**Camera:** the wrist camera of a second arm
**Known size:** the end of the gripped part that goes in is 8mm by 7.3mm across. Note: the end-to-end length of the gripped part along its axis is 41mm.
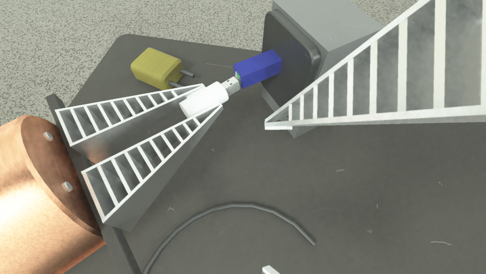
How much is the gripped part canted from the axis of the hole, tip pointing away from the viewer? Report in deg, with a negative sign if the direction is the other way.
5

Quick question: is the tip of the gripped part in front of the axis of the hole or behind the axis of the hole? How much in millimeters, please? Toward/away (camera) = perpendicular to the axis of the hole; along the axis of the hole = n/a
Hard to tell from this view: probably between 10 mm in front and 0 mm. I'd look again from closer, or from another side.

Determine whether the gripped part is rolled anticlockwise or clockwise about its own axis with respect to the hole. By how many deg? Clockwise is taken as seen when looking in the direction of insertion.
Hard to tell from this view: probably between 4 degrees clockwise and 36 degrees anticlockwise. I'd look again from closer, or from another side.

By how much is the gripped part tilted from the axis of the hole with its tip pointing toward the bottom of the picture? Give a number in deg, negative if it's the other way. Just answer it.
-7
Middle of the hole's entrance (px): x=237, y=77
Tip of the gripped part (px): x=236, y=82
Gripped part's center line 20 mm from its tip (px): x=212, y=96
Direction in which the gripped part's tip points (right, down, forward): [0.80, -0.54, 0.28]
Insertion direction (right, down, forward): [0.88, -0.42, 0.23]
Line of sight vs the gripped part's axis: 68 degrees
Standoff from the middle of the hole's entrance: 4 mm
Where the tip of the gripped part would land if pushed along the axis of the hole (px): x=241, y=80
